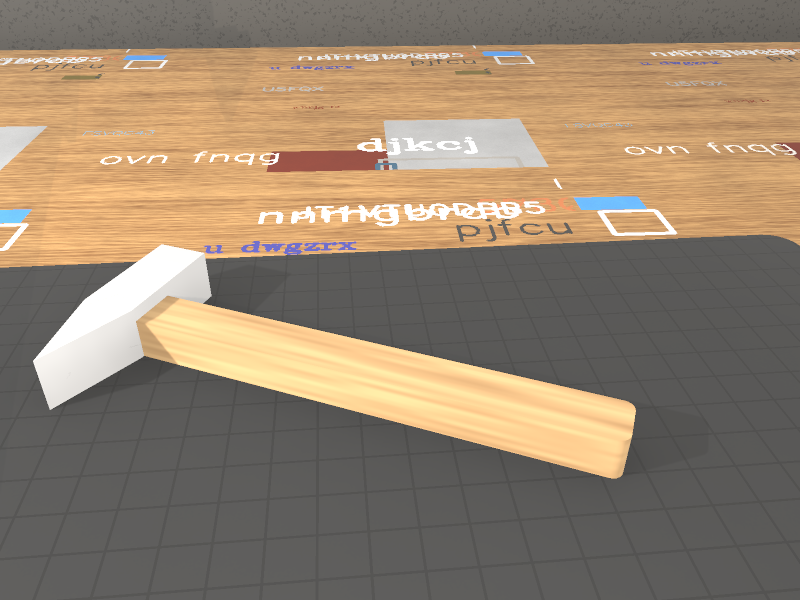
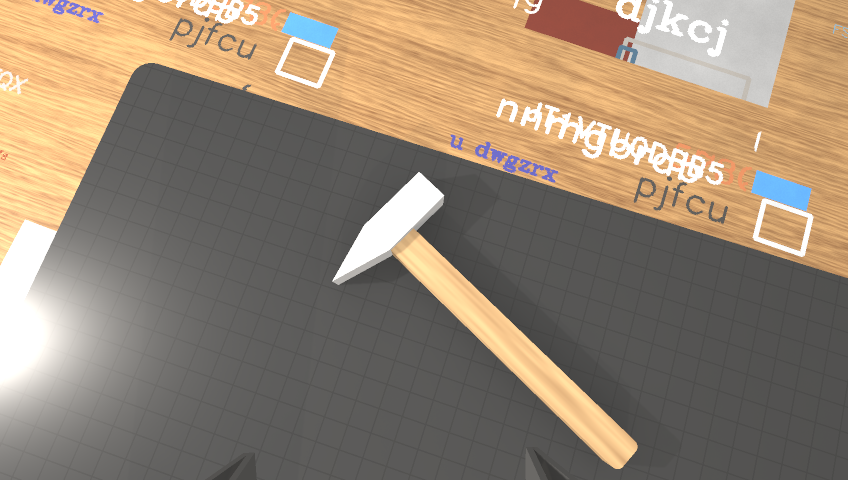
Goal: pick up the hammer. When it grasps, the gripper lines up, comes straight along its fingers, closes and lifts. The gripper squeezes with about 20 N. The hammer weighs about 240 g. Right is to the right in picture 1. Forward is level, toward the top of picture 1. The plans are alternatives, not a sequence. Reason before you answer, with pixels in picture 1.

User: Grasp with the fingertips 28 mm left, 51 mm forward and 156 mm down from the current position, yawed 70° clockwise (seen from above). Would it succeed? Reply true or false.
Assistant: Open fingertips: (117, 357) and (232, 462)
Their height above the table: -4 mm
Way in: a finger hits the hammer at (69, 317).
Answer: false

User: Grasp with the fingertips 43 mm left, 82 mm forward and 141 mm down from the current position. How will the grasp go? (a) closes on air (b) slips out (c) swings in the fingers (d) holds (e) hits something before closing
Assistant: Open fingertips: (31, 344) and (245, 296)
Their height above the table: 11 mm
Way in: clear.
The fingers overlap it by 12 mm from their tips.
They meet a corner or a slope.
That's too steep for friction to hold.
Answer: b
